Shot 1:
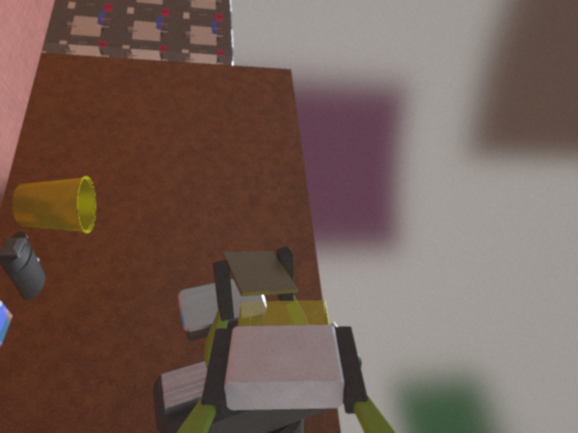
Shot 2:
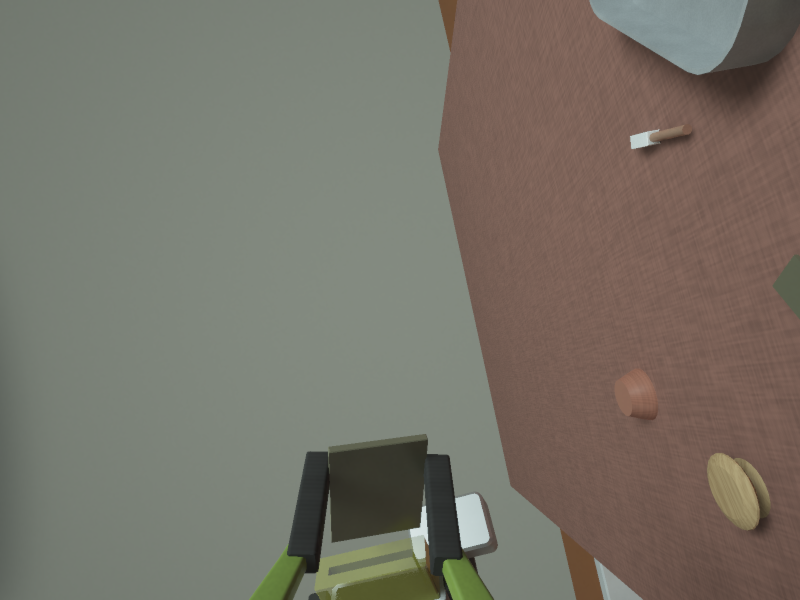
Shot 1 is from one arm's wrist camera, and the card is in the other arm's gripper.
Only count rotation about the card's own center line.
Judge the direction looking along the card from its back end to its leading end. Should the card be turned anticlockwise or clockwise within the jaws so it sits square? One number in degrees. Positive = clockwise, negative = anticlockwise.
12
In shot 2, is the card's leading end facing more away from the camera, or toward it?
away
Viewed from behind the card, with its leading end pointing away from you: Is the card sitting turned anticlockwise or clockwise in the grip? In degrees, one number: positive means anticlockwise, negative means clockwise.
12
